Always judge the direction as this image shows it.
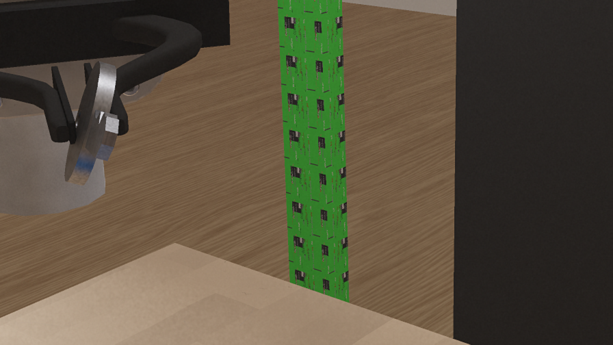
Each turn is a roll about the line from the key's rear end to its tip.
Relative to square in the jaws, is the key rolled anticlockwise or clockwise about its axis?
clockwise

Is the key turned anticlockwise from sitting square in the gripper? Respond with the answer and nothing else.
no
